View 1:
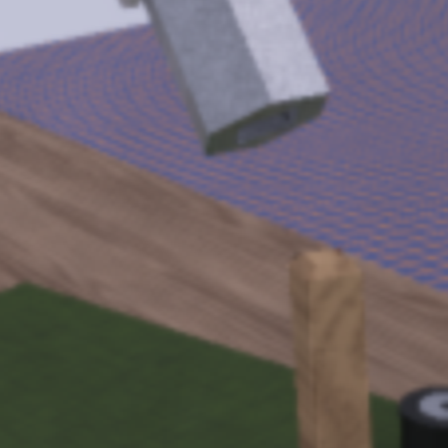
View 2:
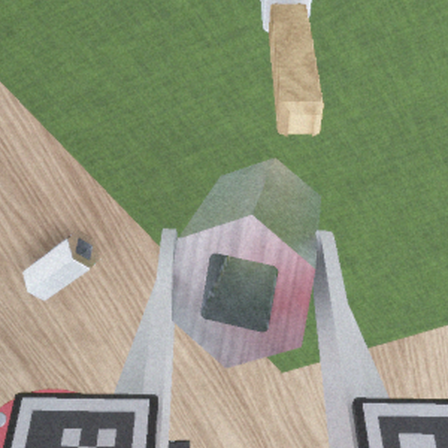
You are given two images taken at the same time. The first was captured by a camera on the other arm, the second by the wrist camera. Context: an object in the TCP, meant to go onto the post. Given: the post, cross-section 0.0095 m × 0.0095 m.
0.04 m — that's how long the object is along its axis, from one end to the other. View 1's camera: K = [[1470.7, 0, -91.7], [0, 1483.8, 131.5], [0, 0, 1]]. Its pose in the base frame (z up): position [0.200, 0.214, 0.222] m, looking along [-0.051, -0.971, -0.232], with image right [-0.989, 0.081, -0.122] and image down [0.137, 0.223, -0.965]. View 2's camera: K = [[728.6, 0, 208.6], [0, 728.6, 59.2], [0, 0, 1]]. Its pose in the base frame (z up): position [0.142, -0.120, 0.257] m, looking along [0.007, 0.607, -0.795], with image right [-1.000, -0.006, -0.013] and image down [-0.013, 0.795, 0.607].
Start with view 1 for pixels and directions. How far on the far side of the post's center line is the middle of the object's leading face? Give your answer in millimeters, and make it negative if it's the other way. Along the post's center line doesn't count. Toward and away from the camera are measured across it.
-4.8

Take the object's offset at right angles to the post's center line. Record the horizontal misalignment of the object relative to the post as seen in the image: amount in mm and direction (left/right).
7.7 mm left

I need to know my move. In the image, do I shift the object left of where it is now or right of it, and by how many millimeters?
Right of it, 7.7 mm

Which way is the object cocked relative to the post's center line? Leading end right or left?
right

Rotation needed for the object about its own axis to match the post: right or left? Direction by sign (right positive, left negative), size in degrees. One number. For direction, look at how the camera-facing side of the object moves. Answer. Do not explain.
6

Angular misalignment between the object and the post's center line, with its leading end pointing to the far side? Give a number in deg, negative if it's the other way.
-29

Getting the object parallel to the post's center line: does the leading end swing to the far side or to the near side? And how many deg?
far side, 29 degrees
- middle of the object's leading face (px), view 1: (266, 126)
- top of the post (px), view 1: (324, 256)
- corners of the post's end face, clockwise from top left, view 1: (293, 252), (338, 246), (355, 260), (309, 267)
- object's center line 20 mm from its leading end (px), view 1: (219, 16)
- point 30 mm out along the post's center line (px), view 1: (313, 77)
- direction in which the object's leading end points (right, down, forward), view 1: [0.31, 0.90, -0.32]
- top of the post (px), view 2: (300, 124)
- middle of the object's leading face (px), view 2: (265, 213)
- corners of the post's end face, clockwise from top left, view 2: (284, 110), (320, 110), (316, 137), (282, 136)
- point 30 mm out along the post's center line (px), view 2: (314, 232)
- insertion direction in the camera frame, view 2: [0.01, -0.61, 0.79]
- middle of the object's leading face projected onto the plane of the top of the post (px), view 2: (260, 130)
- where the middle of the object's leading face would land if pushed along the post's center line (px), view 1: (276, 268)

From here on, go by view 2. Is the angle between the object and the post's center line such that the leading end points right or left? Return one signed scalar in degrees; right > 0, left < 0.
5

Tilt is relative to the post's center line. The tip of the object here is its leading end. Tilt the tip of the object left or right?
Left
